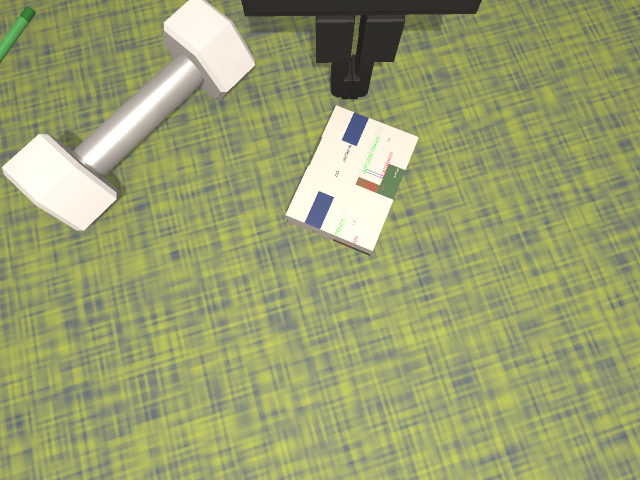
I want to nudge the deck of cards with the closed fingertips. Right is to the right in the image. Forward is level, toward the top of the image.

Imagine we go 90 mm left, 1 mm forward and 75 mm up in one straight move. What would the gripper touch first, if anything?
Nothing
